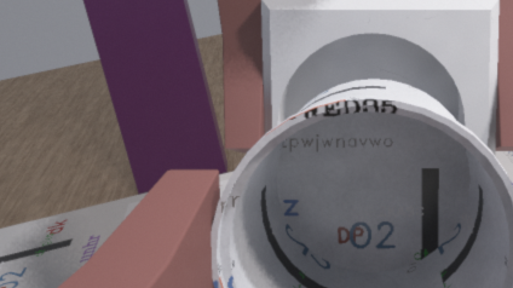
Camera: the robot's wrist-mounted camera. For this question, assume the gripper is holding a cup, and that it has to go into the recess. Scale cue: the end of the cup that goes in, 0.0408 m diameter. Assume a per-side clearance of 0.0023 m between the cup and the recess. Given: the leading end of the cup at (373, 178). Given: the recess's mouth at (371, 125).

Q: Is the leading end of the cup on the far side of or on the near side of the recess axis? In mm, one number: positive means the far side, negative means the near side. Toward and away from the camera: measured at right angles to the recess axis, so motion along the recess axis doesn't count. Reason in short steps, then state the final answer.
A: Leading end at (373, 178), recess at (371, 125)
Gap along the axis ≈ 29.1 mm
Pushed straight in, it lands at (374, 132)
Its miss has a component of 7.1 px to the far side
Scale that way ≈ 3.96 px/mm
Offset = 7.1 / 3.96 = 1.8 mm
Answer: 1.8

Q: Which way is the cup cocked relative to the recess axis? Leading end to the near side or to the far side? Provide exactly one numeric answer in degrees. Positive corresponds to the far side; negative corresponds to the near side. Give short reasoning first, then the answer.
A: If it were straight, the cup would be seen about 22° from end-on
It's seen about 20° from end-on
Its tail end leans 22 - 20 = 2° to the near side, so its leading end points to the far side
Answer: 2

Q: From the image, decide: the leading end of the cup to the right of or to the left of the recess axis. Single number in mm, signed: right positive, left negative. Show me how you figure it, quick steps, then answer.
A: Leading end at (373, 178), recess at (371, 125)
Gap along the axis ≈ 29.1 mm
Pushed straight in, it lands at (374, 132)
Its miss has a component of 3.4 px right
Scale that way ≈ 4.11 px/mm
Offset = 3.4 / 4.11 = 0.8 mm
Answer: 0.8

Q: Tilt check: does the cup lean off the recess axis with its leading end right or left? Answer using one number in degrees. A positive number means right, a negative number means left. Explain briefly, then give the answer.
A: Leading end at (373, 178)
30 mm back along its center line: (370, 243)
If it were straight, that would be at (371, 250)
The difference has a component of 1.7 px left
At about 6.28 px/mm, that's 1.7 / 6.28 = 0.3 mm
Its tail end leans asin(0.3 / 30) = 1° that way, so its leading end points right
Answer: 1

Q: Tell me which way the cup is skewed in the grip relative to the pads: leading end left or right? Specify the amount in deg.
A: 0°

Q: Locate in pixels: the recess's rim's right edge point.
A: (464, 127)

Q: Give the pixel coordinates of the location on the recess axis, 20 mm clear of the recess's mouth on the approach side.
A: (370, 153)
